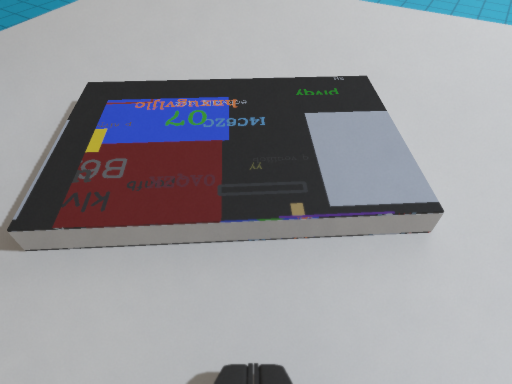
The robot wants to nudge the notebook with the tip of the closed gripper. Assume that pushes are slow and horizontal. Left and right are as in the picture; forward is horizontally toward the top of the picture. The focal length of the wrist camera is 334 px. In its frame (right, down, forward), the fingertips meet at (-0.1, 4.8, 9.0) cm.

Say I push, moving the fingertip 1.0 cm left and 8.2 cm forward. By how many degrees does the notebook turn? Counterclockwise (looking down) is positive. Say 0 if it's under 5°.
0

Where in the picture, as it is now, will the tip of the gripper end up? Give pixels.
(231, 162)

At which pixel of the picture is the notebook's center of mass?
(231, 145)

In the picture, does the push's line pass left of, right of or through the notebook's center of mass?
Through it

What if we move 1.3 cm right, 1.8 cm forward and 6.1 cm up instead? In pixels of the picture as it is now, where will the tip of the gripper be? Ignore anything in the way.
(329, 152)

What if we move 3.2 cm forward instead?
(253, 263)

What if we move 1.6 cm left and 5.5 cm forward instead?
(213, 210)
